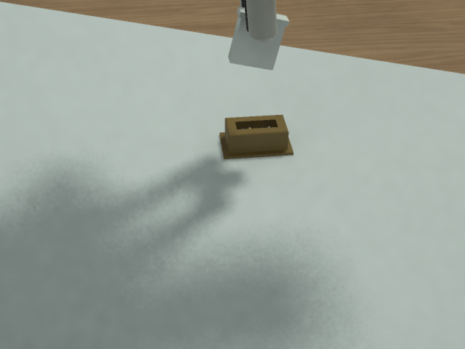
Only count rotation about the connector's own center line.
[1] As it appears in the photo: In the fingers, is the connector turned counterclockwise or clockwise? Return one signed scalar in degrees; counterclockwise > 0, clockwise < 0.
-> -1
